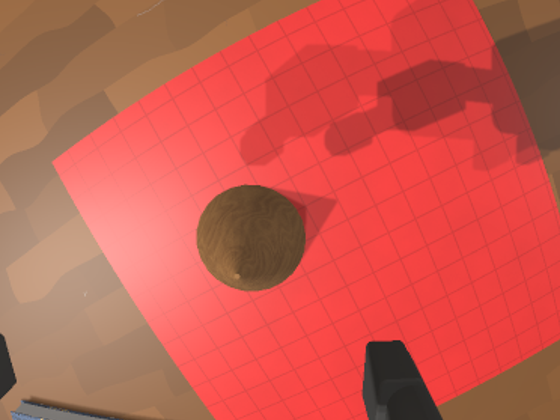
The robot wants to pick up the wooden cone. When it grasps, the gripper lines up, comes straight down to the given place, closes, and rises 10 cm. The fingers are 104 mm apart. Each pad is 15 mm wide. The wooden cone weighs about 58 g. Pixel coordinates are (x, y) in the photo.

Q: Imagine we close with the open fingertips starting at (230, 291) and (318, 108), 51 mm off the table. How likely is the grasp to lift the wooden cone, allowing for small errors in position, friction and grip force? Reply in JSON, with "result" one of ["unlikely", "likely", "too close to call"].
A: {"result": "likely"}
